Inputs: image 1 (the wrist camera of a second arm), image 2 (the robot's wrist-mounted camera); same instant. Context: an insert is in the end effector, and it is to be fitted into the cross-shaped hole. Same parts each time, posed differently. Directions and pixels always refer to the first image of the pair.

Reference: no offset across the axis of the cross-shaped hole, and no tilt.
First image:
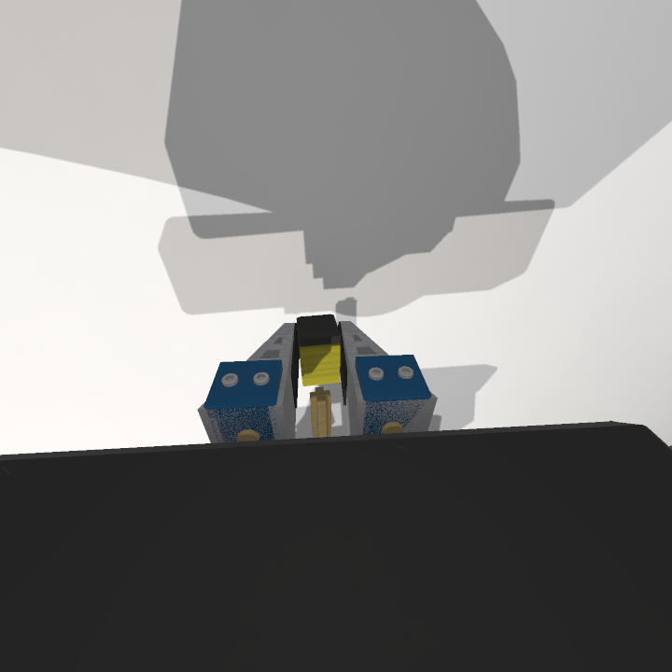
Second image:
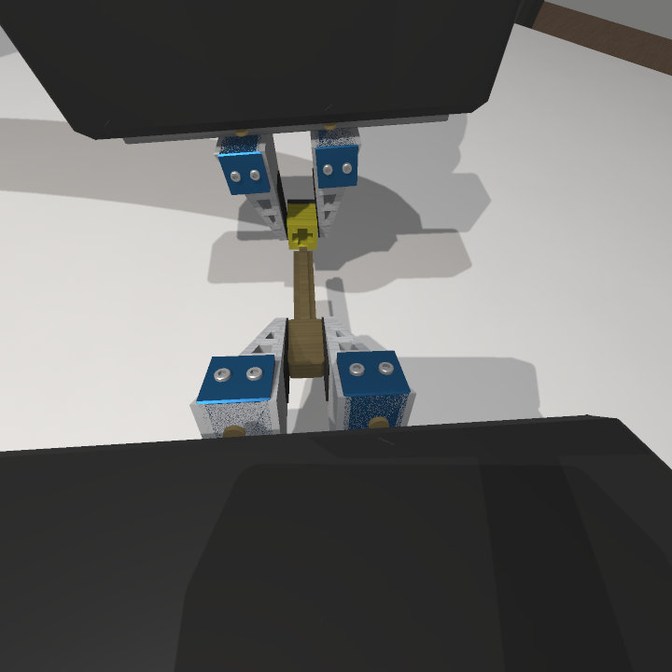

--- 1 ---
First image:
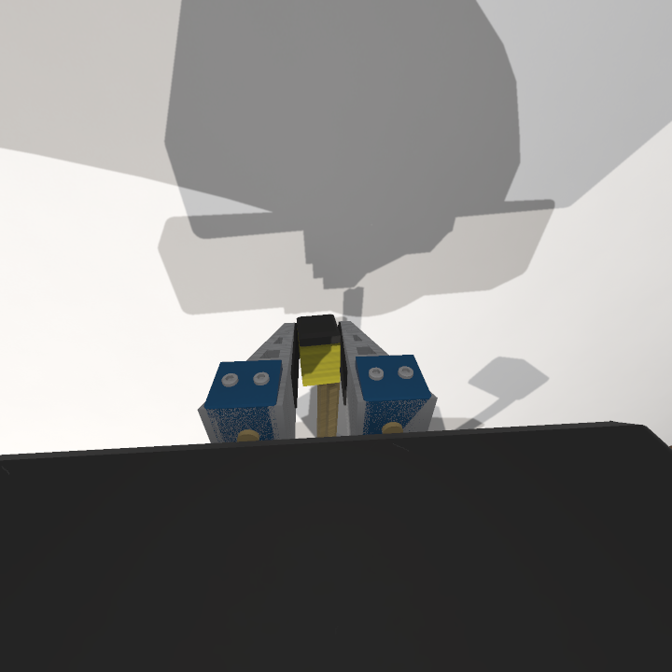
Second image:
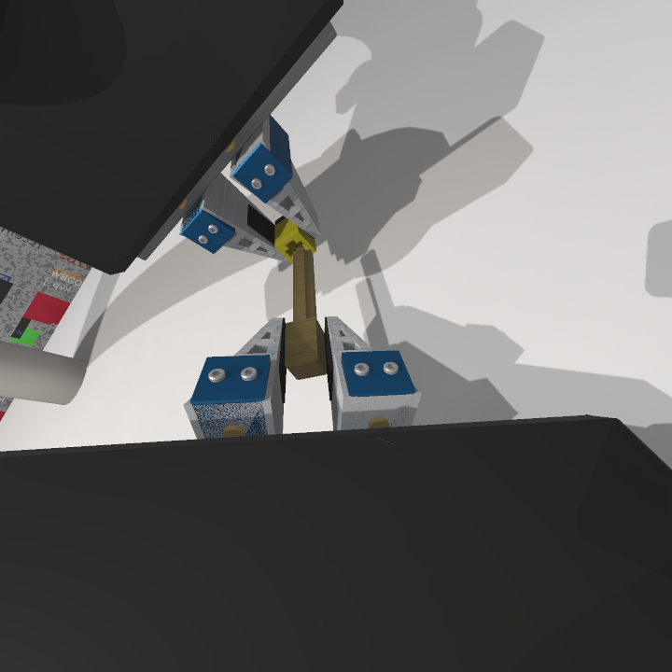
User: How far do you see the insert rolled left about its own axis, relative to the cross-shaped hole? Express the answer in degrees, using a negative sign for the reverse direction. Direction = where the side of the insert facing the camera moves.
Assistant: -19
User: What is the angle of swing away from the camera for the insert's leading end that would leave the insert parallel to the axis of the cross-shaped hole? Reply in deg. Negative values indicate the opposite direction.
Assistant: 0
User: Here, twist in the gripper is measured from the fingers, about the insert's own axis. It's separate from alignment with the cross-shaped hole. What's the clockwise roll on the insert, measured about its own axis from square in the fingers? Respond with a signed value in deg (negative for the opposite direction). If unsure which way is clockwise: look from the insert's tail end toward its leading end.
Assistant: -18
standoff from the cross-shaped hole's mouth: 6.2 mm

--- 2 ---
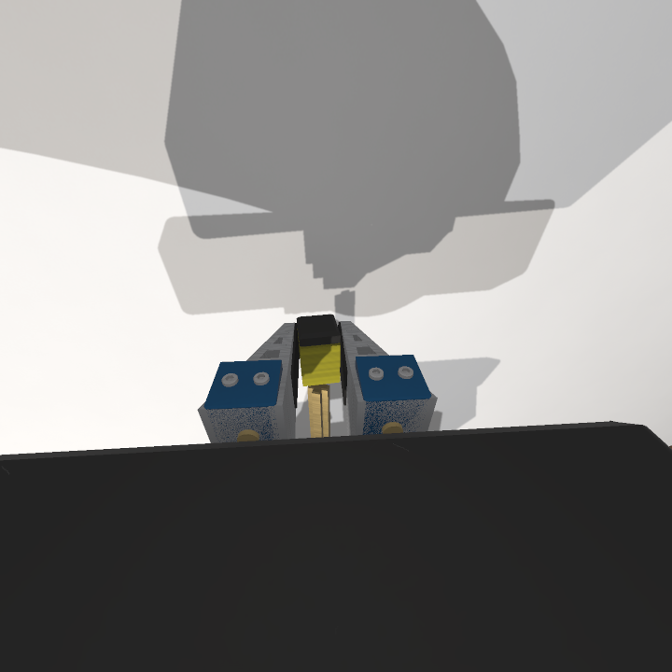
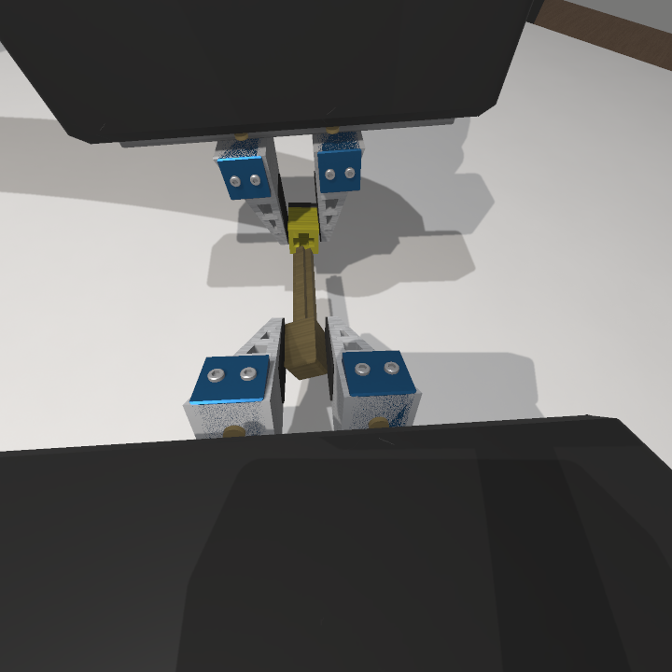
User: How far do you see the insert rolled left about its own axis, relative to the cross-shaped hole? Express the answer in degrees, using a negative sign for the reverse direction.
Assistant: 23
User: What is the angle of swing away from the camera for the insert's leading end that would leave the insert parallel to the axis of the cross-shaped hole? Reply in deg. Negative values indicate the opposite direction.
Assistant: 0
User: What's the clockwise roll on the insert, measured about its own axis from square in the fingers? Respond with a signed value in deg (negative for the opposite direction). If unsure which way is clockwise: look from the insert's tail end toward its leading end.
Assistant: -23
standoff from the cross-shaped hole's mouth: 7.8 mm

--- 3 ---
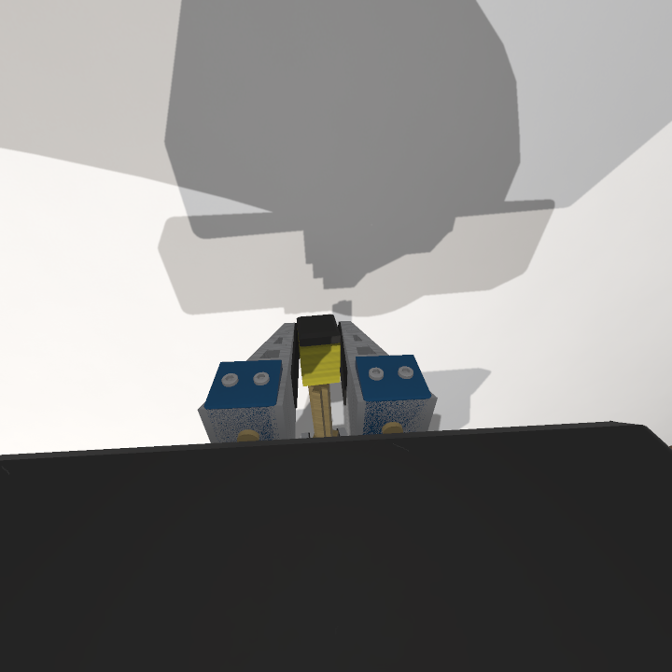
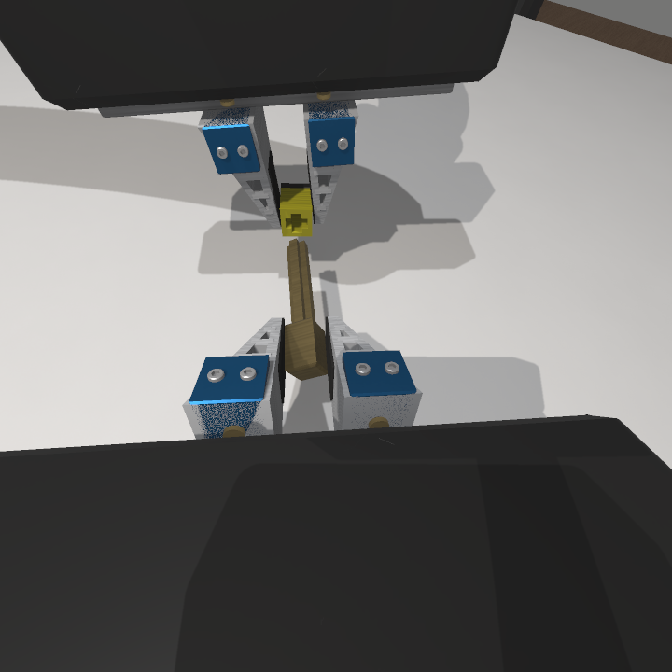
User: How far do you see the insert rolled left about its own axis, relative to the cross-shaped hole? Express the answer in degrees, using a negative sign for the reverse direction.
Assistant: 24
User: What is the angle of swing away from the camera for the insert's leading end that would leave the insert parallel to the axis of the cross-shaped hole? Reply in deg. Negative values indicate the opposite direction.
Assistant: 7
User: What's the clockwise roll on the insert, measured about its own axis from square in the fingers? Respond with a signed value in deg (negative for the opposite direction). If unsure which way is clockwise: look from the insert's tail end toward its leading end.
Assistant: -24
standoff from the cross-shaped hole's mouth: 11.0 mm

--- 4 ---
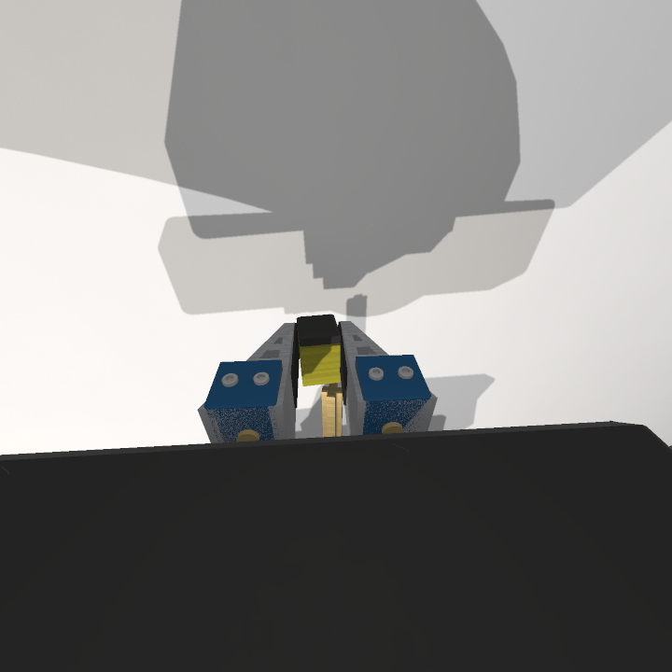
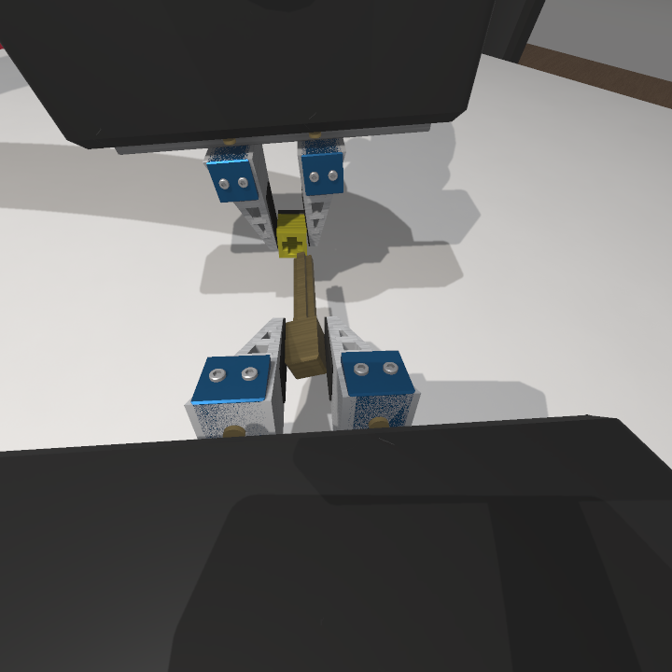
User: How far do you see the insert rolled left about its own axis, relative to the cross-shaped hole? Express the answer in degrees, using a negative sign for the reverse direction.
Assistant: 17
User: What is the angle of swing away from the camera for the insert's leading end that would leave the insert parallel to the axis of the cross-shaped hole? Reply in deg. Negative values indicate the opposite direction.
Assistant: 0
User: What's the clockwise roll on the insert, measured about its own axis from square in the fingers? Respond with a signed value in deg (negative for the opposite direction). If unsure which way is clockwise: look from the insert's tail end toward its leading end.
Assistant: -17
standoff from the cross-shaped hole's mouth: 10.9 mm

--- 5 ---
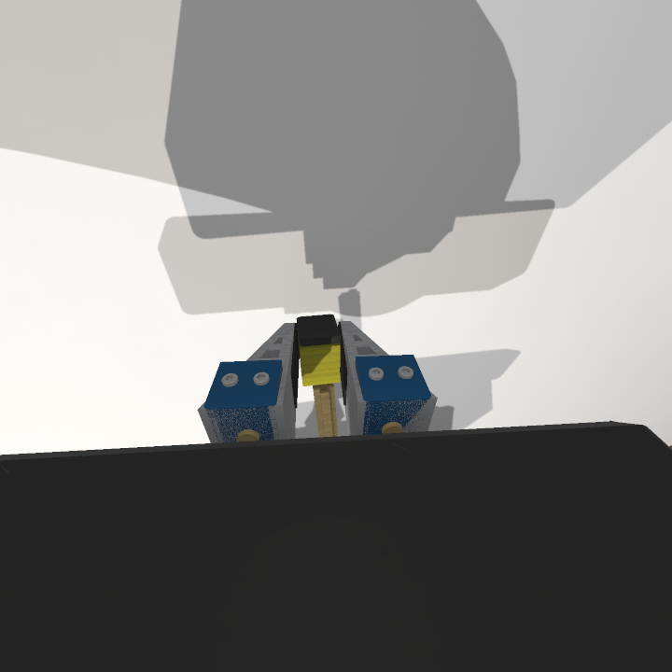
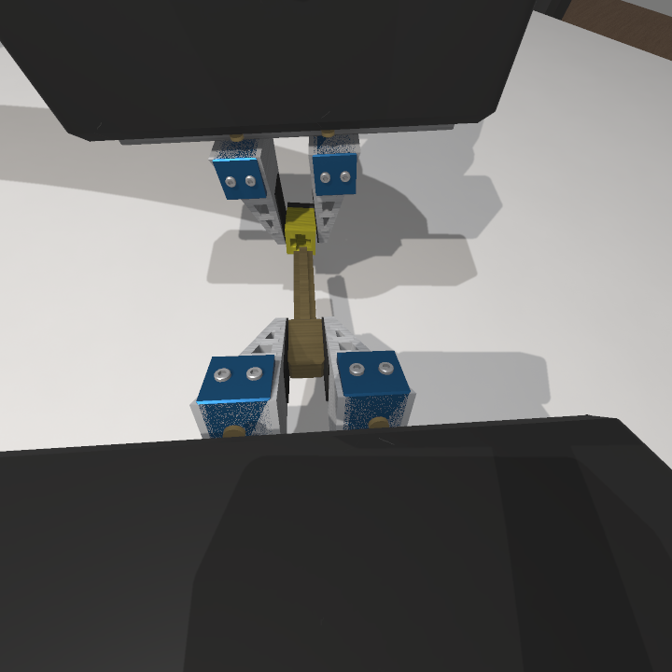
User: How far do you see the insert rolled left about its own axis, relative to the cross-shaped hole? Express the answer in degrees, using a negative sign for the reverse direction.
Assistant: 0
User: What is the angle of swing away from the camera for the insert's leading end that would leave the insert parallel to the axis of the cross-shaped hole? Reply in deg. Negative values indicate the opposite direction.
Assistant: -1
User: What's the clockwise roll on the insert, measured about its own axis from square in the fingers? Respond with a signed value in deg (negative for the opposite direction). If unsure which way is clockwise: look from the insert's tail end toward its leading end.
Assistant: 0
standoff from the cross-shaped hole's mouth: 7.6 mm
